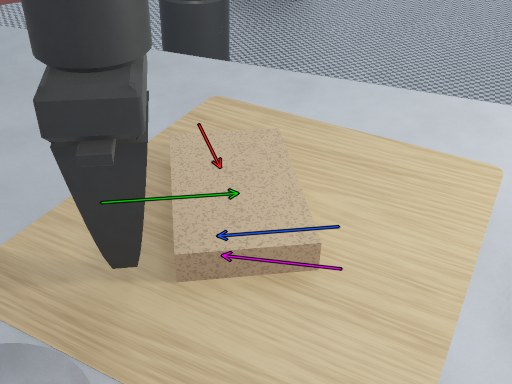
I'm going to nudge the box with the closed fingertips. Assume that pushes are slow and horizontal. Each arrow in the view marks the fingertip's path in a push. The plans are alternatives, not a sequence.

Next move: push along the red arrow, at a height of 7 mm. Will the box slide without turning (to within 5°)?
Yes

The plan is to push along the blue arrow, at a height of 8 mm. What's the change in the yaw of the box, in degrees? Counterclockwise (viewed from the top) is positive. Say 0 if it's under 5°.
-37

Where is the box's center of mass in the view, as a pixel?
(235, 193)

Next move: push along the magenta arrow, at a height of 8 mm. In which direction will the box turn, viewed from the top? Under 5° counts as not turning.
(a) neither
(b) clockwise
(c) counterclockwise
b
